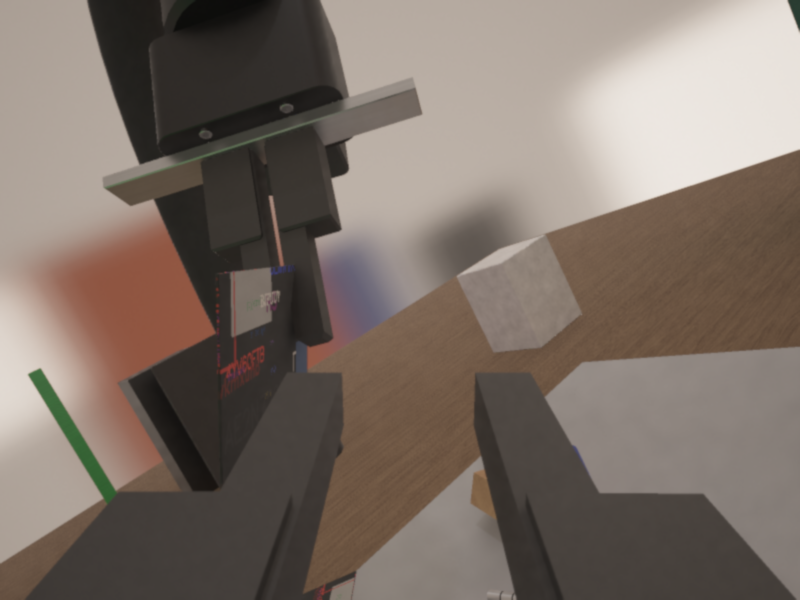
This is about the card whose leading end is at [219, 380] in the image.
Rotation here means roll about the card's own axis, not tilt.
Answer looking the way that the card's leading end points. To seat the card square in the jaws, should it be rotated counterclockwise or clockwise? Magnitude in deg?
Clockwise, 17°

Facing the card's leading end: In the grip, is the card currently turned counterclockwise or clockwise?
Clockwise

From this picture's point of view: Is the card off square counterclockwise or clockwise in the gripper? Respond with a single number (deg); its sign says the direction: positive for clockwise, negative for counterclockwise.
17

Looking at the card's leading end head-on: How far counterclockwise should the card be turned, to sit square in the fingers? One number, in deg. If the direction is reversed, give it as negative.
17
